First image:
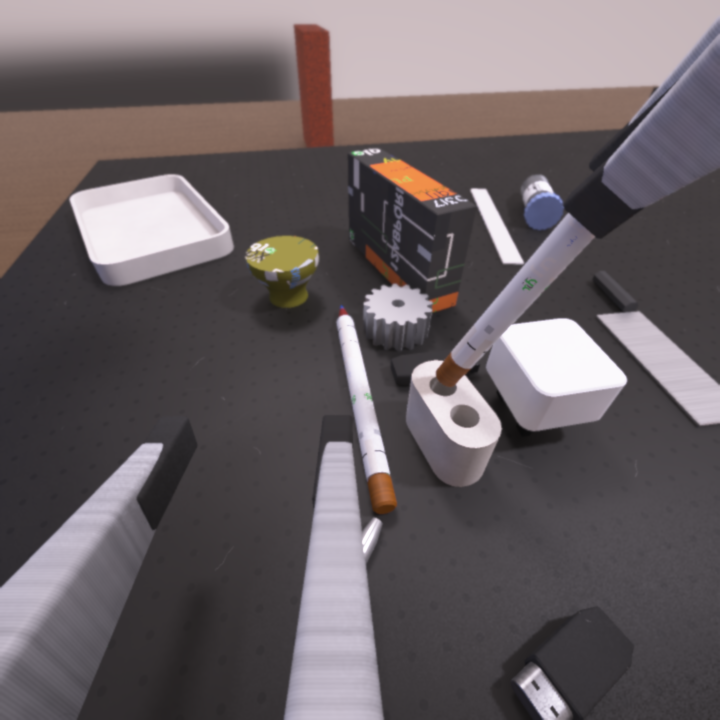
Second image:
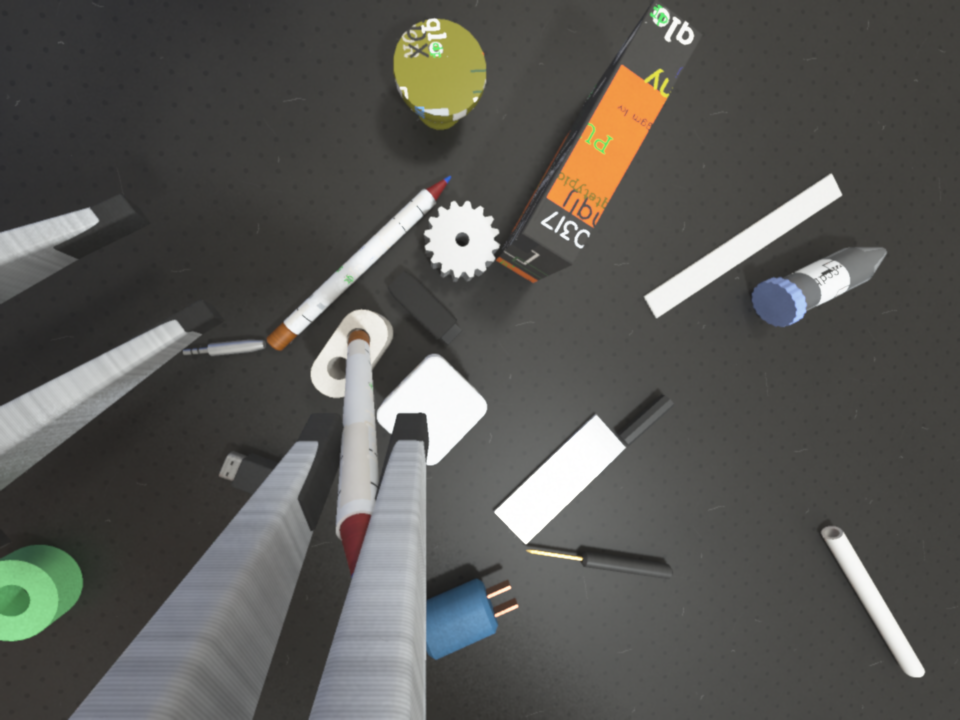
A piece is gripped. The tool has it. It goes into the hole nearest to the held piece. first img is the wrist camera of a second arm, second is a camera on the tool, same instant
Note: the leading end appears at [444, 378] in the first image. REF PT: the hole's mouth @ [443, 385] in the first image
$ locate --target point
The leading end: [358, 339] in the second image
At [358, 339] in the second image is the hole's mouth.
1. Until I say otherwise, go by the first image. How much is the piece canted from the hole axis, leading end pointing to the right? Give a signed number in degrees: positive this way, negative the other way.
-21.5
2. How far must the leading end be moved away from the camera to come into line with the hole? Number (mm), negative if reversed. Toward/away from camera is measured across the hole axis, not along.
-0.9
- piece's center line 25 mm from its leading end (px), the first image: [478, 340]
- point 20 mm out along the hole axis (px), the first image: [450, 352]
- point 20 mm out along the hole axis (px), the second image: [350, 340]
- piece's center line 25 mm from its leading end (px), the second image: [358, 359]
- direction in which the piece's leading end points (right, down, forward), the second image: [-0.26, -0.39, 0.88]
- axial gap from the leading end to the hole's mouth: 3.7 mm
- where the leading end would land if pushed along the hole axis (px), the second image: [360, 339]
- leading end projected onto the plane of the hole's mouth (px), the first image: [443, 384]
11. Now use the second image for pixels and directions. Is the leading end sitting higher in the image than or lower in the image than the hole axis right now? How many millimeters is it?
higher, 0.3 mm
